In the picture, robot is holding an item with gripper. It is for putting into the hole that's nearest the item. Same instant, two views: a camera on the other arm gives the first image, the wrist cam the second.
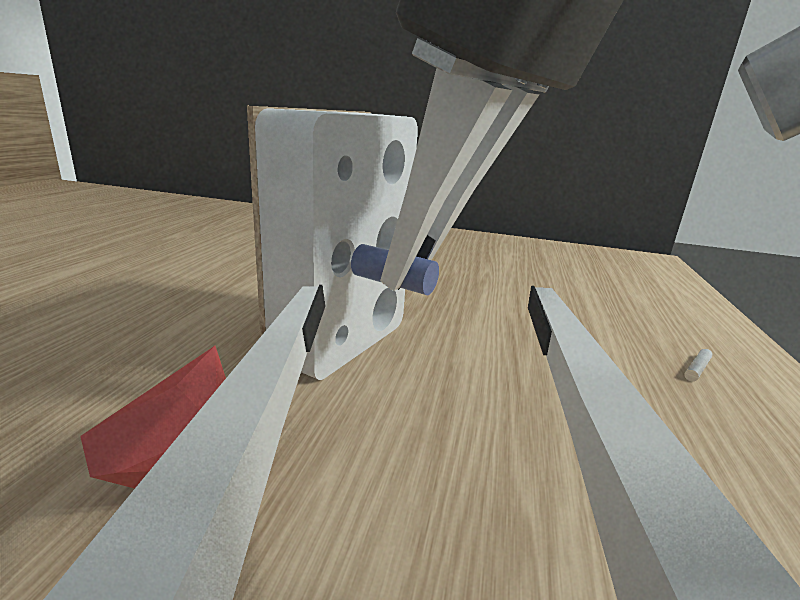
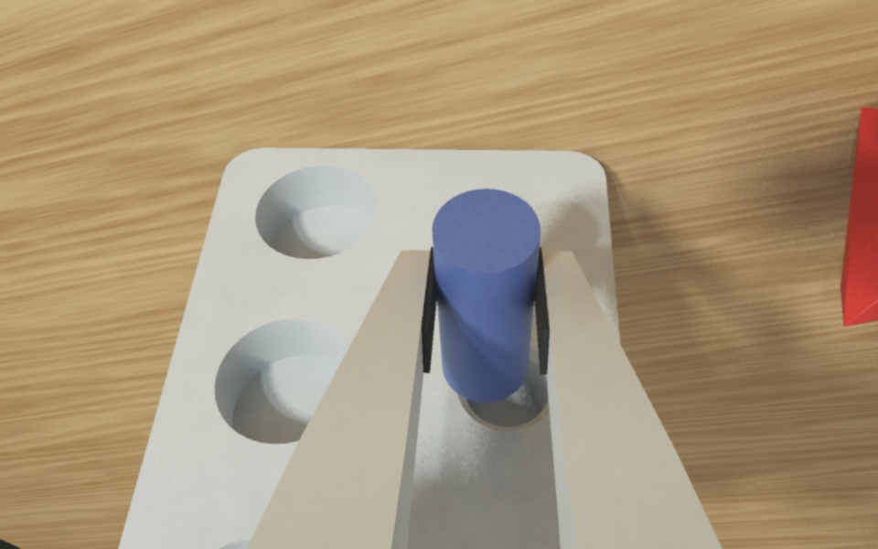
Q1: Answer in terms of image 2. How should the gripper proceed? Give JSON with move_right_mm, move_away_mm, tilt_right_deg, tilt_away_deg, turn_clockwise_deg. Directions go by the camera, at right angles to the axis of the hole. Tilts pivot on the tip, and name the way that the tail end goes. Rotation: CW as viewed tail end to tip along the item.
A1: {"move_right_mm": 5.4, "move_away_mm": -0.2, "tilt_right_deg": 0, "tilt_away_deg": 0, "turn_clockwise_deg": 0}
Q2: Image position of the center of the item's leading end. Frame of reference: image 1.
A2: (360, 259)
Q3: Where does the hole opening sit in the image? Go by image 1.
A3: (343, 258)
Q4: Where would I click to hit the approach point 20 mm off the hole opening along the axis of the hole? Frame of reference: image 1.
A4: (369, 265)
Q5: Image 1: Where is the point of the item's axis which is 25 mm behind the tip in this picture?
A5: (394, 268)
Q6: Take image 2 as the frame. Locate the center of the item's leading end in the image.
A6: (485, 363)
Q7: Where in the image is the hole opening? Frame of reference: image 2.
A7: (506, 384)
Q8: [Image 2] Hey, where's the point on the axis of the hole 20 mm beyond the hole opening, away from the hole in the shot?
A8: (508, 341)
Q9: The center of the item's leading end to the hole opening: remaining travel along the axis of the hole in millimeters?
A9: 9.3 mm
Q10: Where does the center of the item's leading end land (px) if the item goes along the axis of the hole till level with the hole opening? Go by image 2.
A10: (484, 382)
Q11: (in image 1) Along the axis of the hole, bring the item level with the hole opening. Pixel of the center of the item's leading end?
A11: (348, 256)
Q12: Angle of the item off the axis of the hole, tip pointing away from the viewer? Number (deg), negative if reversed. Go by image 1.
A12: 0
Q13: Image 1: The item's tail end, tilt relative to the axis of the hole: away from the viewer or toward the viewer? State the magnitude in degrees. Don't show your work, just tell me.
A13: 0°
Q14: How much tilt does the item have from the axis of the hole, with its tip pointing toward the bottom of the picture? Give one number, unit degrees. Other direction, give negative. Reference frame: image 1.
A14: 0
